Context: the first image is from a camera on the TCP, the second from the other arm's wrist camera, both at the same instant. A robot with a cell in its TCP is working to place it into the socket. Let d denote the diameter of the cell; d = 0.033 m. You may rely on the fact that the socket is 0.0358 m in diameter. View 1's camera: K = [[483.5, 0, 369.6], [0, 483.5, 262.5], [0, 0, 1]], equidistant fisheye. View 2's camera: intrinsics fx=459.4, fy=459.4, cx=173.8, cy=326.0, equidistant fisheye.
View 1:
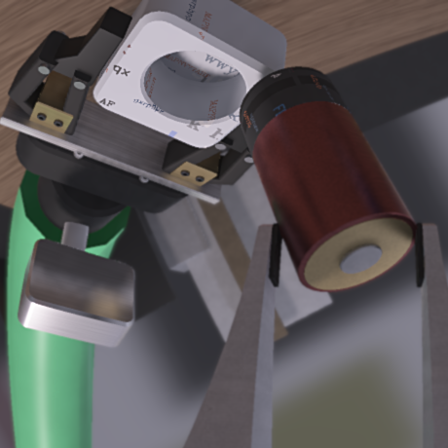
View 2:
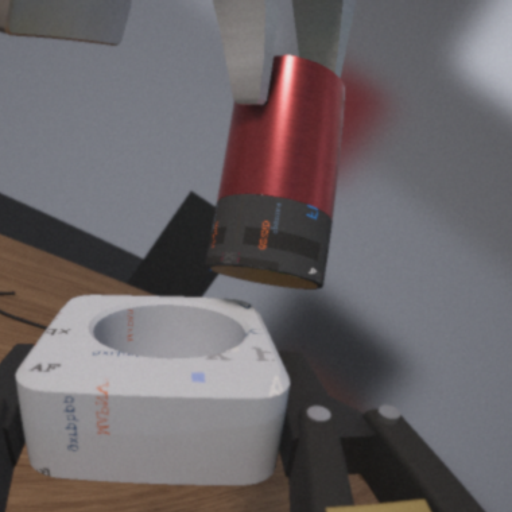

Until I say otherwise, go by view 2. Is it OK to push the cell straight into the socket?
Not yet. Tilt the cell's rear end 7° to the left and 21° toward the viewer, pivoting on its tip. Move the cell 23.2 mm to the left and 22.5 mm toward the viewer. Then guide it straight in.

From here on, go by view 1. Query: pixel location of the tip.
x=288, y=107

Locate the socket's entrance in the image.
x=194, y=90

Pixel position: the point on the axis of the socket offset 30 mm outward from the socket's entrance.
x=179, y=164

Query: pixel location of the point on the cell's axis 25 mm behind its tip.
x=312, y=159

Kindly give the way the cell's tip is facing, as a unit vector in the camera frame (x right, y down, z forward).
[-0.39, -0.80, 0.45]

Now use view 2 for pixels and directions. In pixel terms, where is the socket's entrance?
x=169, y=324

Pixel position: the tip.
x=263, y=278

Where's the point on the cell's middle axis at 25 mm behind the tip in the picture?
x=277, y=192

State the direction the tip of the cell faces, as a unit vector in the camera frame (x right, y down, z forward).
[-0.18, 0.98, 0.01]

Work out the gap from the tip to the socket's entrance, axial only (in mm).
6.7 mm

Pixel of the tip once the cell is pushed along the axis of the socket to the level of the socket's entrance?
x=261, y=301

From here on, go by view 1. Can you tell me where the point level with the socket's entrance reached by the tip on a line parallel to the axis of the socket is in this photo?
x=289, y=92
